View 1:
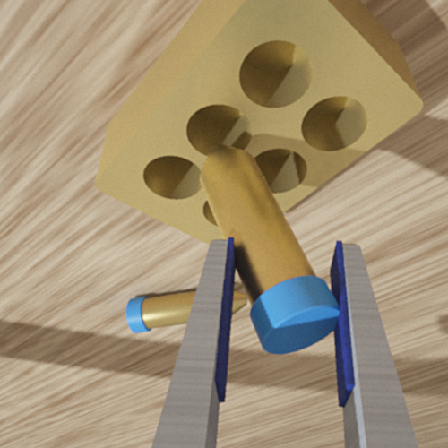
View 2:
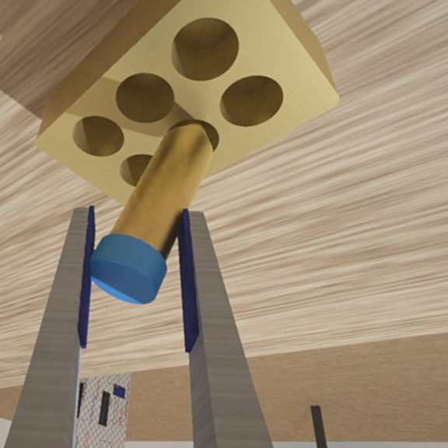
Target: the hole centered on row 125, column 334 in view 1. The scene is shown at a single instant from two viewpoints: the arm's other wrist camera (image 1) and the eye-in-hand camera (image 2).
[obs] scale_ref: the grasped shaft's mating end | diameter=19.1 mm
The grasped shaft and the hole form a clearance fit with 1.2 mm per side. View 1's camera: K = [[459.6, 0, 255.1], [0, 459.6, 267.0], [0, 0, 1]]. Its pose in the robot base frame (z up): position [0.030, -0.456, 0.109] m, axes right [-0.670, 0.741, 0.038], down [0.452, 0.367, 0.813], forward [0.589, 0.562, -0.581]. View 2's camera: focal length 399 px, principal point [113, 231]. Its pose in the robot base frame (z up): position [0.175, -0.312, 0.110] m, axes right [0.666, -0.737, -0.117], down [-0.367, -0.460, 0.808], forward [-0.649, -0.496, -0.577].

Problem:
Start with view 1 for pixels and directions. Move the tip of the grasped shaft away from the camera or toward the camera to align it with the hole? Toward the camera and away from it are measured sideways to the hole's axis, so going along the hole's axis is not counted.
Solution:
toward
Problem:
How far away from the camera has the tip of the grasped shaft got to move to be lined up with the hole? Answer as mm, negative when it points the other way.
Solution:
-4.2
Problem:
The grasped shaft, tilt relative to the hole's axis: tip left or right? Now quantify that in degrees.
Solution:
18° left
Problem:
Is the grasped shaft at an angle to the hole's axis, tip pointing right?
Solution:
no
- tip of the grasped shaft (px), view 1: [218, 151]
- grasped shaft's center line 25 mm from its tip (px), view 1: [242, 202]
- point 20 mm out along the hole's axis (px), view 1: [343, 167]
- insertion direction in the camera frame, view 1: [-0.04, -0.81, 0.58]
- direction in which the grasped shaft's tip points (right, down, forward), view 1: [-0.34, -0.77, 0.55]
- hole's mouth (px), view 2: [98, 137]
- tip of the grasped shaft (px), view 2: [196, 129]
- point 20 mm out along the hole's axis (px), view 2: [90, 172]
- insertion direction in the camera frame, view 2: [0.12, -0.81, 0.58]
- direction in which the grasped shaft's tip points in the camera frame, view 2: [0.41, -0.74, 0.53]
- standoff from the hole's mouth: 1.1 mm
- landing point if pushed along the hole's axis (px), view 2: [196, 128]
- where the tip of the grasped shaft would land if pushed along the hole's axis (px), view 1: [218, 149]
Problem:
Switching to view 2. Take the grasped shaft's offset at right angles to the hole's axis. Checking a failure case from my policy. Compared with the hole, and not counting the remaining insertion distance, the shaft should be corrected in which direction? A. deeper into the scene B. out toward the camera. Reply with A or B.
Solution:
A
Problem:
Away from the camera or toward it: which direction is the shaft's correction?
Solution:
Away from the camera.
